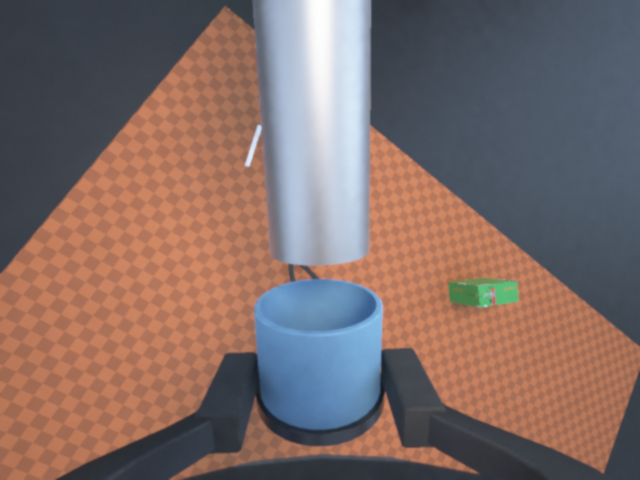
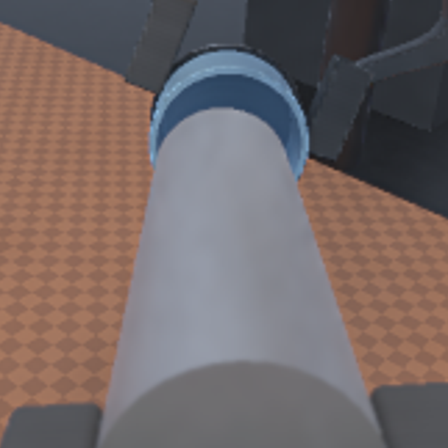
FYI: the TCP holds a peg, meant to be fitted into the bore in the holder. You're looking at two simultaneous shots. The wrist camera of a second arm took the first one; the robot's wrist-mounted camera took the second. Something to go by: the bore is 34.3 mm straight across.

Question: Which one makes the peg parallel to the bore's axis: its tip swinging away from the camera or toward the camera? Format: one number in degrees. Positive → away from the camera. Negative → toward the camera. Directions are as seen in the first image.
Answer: 1

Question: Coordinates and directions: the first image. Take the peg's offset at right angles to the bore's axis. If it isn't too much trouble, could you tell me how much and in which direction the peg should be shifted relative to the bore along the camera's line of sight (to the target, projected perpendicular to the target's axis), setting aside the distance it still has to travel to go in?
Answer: 3 mm toward the camera

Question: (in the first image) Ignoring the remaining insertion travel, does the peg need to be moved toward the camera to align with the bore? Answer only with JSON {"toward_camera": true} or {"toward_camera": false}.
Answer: {"toward_camera": true}

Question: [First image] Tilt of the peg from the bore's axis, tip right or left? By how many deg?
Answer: 1 degree right

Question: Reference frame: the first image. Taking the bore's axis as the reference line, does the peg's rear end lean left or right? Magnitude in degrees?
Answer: 1 degree left

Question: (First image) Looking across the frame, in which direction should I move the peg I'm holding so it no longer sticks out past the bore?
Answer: To the left.

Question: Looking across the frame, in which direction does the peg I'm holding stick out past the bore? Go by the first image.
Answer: To the right.
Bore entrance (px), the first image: [318, 301]
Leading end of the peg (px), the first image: [319, 250]
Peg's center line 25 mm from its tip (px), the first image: [316, 163]
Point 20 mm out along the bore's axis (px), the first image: [316, 236]
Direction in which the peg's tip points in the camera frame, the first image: [0.03, 0.97, 0.23]
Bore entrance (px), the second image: [228, 144]
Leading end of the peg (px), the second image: [222, 172]
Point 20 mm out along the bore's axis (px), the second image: [230, 166]
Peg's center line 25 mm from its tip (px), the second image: [224, 209]
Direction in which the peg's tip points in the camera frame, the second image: [-0.03, -0.22, 0.98]
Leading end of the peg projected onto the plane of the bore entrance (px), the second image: [221, 155]
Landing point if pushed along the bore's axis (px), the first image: [320, 296]

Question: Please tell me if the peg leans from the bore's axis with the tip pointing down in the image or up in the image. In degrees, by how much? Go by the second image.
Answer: 1 degree up
